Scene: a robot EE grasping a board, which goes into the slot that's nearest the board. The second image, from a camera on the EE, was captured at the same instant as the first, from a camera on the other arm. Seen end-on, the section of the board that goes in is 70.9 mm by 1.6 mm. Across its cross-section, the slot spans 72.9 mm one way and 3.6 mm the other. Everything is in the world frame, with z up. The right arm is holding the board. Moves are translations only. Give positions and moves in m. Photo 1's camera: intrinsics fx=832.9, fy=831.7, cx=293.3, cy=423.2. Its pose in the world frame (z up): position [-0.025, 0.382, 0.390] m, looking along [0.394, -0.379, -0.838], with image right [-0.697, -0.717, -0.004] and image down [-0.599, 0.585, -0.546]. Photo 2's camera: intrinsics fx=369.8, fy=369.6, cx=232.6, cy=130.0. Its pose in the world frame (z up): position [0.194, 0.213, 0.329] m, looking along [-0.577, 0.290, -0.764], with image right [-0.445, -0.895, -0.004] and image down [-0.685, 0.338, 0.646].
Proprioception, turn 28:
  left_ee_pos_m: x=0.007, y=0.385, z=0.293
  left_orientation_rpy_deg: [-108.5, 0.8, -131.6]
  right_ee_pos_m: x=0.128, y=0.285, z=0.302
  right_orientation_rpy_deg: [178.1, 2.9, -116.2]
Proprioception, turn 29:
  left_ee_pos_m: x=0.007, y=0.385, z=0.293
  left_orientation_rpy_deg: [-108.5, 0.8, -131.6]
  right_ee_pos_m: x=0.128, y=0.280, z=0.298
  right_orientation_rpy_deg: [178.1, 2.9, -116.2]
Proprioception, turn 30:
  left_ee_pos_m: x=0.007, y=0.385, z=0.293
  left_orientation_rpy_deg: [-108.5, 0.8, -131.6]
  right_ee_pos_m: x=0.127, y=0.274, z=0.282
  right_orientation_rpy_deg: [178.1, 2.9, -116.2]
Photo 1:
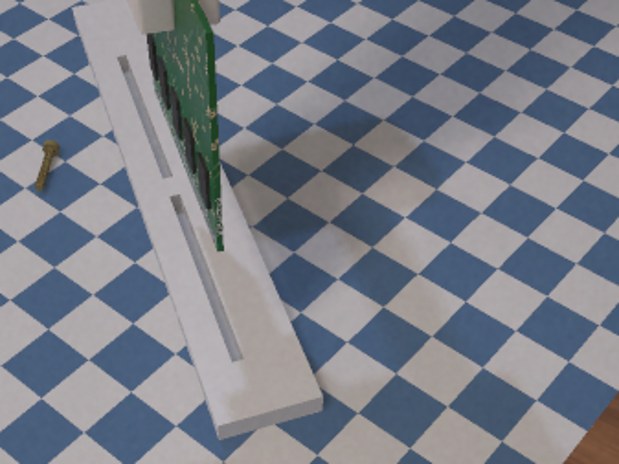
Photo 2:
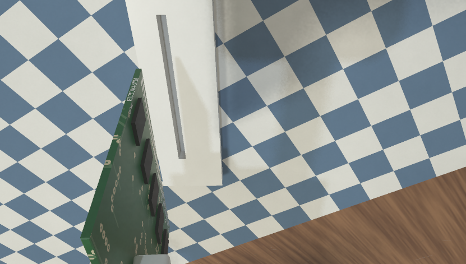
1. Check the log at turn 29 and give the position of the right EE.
x=0.128, y=0.280, z=0.298

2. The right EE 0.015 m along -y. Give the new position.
x=0.127, y=0.259, z=0.282

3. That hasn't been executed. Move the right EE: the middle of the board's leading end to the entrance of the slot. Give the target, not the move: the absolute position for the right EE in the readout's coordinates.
x=0.125, y=0.274, z=0.242
